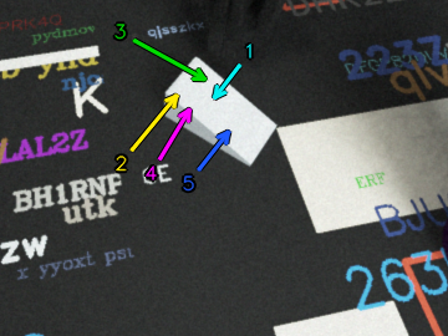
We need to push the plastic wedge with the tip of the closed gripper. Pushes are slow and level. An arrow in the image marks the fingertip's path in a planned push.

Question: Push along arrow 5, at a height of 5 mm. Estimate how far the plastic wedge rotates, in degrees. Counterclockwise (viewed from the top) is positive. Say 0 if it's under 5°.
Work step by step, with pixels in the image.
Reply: The push goes from (199, 169) to (228, 132).
In the image, it goes mostly up.
The center of mass is at (210, 107).
The push's line passes right of the center of mass.
Pushing up, right of the center of mass, turns it counterclockwise.
Answer: 29
